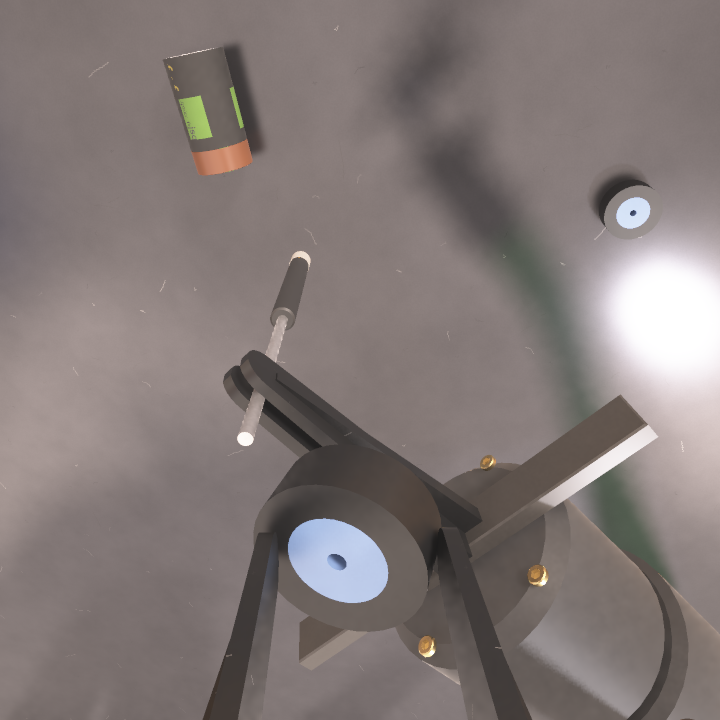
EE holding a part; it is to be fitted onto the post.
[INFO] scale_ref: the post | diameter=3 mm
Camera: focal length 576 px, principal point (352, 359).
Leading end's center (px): (359, 513)
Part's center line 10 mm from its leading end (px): (342, 549)
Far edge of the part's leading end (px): (350, 572)
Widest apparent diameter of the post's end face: 16 px
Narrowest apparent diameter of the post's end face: 13 px
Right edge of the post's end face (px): (253, 439)
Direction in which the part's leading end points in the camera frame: [0.31, -0.40, 0.86]
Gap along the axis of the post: 5 mm
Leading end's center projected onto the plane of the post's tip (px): (359, 496)
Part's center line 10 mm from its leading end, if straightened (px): (360, 550)

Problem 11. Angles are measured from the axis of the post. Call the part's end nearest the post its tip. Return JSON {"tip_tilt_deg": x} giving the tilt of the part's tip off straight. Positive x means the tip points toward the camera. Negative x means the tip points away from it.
{"tip_tilt_deg": 4}

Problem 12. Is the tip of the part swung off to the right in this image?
Yes.

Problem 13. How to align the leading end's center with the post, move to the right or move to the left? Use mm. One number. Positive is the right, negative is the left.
-23

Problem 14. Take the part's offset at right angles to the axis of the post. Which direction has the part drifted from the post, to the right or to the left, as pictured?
It has drifted to the right.

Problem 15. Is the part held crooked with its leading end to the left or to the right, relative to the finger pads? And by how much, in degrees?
Right, 19 degrees

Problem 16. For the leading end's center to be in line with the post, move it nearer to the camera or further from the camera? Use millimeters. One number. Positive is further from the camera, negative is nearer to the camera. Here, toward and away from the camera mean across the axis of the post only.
-10

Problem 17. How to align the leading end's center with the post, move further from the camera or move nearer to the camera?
Nearer
